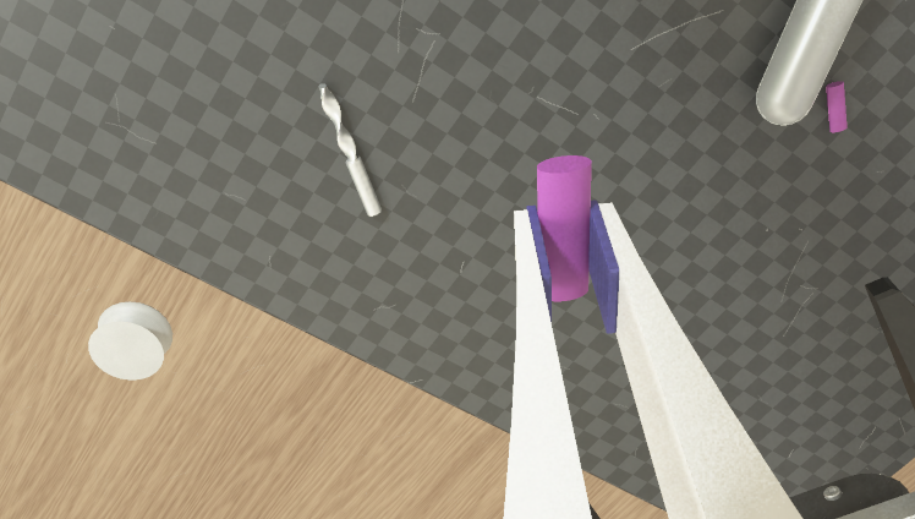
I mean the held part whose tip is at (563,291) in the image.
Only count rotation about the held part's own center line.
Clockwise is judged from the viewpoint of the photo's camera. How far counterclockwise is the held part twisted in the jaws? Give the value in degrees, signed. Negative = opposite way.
7
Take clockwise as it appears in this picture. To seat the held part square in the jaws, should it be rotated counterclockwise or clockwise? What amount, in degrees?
Clockwise, 7°
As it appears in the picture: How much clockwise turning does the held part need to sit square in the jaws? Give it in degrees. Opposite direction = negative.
7
